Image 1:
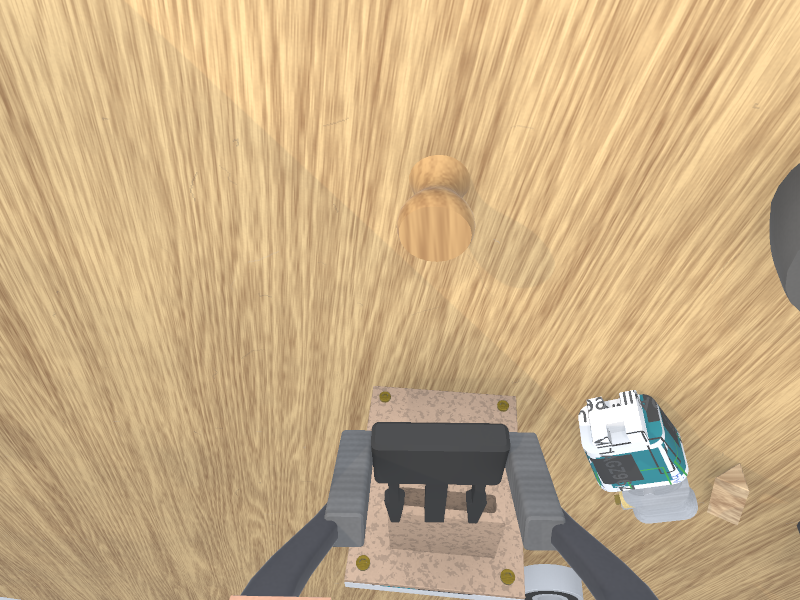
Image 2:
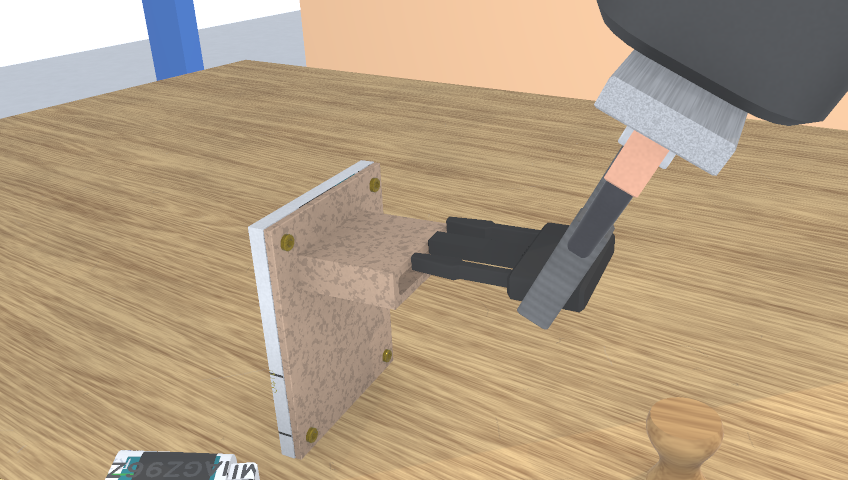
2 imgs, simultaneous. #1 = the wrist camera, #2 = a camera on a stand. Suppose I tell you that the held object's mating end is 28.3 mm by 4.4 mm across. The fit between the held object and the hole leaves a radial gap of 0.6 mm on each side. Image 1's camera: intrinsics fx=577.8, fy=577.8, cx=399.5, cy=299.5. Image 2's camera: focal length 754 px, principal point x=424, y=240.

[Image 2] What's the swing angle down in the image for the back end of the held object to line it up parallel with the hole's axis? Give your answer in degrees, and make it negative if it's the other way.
0
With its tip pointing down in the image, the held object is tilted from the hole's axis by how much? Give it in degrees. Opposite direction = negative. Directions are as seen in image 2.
0
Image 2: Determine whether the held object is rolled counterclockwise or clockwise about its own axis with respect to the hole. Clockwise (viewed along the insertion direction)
counterclockwise
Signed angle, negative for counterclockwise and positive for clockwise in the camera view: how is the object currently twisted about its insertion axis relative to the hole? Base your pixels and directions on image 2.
-4°
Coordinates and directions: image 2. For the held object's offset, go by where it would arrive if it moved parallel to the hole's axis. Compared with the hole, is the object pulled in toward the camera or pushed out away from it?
Pushed out
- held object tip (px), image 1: x=433, y=515
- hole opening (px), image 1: x=446, y=499
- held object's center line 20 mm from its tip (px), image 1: x=436, y=486
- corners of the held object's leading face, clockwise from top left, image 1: x=390, y=507, x=476, y=508, x=477, y=523, x=390, y=522
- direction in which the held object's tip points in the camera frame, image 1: [0.01, 0.67, 0.74]
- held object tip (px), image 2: x=431, y=242
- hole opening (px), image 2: x=423, y=264
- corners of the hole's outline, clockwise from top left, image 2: x=398, y=277, x=445, y=235, x=445, y=252, x=399, y=296
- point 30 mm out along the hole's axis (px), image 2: x=524, y=282
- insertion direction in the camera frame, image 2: [-0.90, -0.15, 0.42]
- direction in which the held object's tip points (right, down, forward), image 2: [-0.90, -0.15, 0.42]
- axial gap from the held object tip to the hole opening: 1.1 mm
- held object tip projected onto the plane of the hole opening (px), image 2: x=428, y=241
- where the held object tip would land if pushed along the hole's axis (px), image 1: x=433, y=516
